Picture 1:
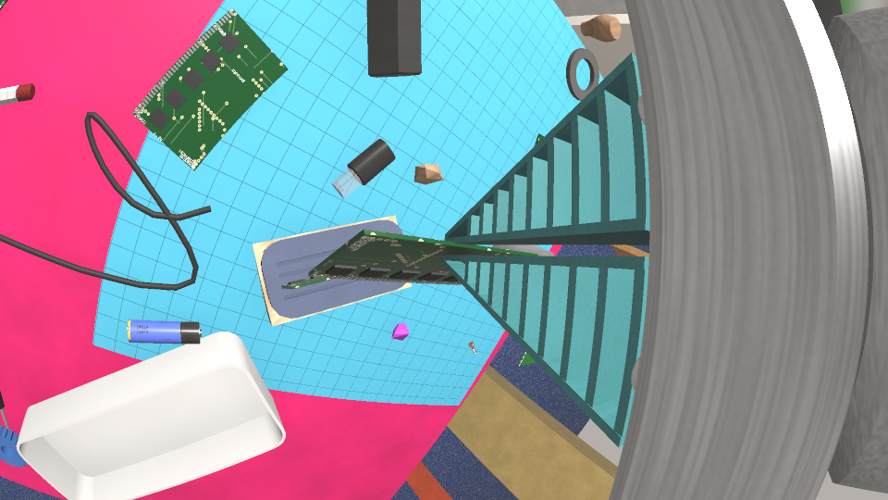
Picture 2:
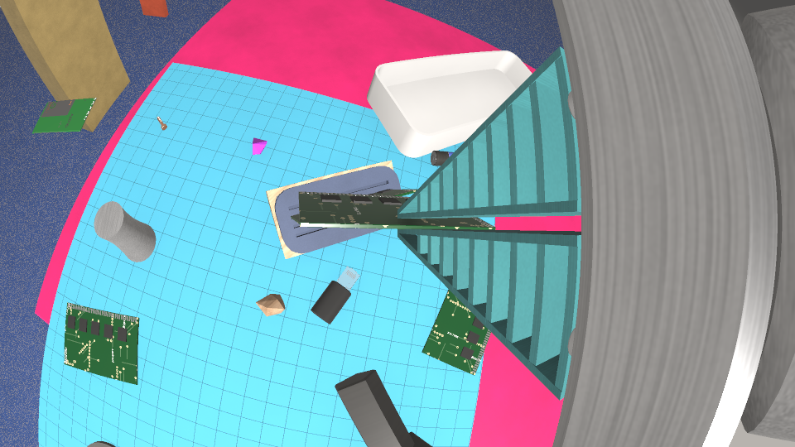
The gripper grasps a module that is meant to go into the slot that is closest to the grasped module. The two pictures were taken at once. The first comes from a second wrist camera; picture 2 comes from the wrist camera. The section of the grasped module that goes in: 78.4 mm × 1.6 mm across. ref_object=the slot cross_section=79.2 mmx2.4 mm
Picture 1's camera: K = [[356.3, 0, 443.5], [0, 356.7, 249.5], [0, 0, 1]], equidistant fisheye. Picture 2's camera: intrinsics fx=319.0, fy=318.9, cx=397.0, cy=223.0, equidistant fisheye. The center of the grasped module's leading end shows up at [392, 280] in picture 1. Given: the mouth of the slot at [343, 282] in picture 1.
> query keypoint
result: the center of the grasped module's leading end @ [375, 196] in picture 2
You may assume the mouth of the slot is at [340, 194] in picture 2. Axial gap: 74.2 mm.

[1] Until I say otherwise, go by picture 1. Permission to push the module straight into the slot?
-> Not yet. Swing the module's back end 11 deg down in the image and 8 deg toward the camera, pivoting on its leading end. Roll it 16 deg counterclockwise, as seen from its back end. Move the module 2 mm toward the camera. Then push it straight in.
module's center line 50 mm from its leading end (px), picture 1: [467, 247]
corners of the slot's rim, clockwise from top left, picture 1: [285, 295], [396, 266], [397, 270], [286, 299]
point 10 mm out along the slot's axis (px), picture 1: [348, 282]
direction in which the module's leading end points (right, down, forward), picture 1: [-0.62, 0.29, 0.73]
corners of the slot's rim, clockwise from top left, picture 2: [289, 206], [387, 180], [387, 183], [290, 209]
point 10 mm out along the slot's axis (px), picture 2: [344, 194]
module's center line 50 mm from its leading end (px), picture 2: [407, 226]
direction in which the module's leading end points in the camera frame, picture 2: [-0.30, -0.30, 0.91]
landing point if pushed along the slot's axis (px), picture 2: [338, 194]
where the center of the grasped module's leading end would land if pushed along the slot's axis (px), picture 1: [346, 281]
